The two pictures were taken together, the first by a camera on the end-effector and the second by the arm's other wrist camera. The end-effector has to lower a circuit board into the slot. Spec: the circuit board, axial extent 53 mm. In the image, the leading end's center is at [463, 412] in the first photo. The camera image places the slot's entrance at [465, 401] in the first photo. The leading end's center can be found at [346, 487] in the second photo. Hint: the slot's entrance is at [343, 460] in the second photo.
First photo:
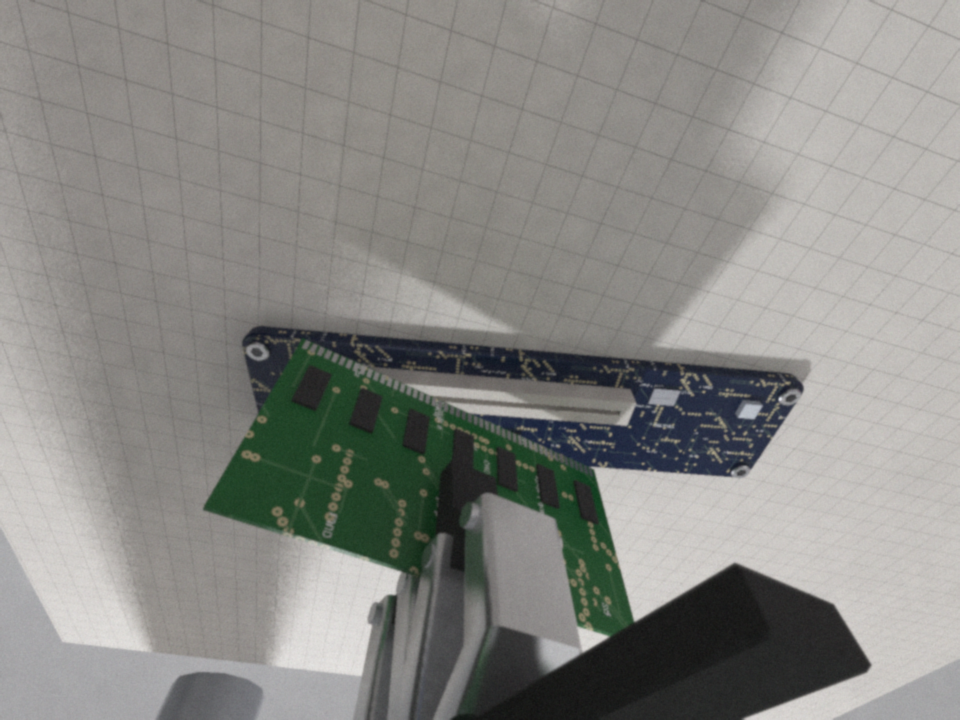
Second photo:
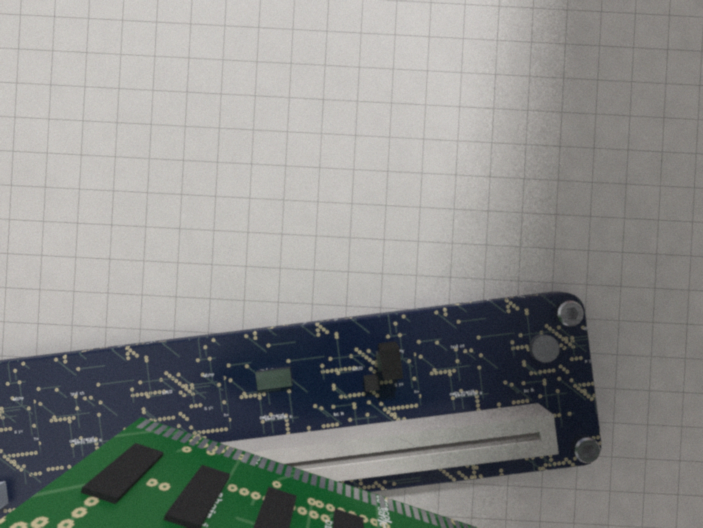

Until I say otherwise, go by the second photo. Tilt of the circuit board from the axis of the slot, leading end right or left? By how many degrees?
0°
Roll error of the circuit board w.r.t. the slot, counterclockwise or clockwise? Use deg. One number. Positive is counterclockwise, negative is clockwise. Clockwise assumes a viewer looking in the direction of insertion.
-25
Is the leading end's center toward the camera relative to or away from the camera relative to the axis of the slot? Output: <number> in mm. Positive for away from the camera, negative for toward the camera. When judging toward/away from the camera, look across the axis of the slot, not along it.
2
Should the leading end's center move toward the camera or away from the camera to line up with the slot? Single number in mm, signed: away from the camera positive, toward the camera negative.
-2
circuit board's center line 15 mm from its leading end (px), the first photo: [461, 449]
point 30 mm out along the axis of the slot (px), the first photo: [462, 475]
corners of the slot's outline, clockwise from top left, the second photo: [155, 480], [530, 433], [531, 441], [156, 487]
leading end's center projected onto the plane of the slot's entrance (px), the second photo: [346, 467]
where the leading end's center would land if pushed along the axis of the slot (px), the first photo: [463, 396]
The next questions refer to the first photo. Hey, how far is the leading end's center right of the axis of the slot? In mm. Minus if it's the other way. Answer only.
0
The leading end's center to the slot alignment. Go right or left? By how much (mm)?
0 mm
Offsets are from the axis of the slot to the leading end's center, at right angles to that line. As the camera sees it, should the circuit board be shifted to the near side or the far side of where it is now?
the far side
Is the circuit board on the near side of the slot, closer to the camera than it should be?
Yes
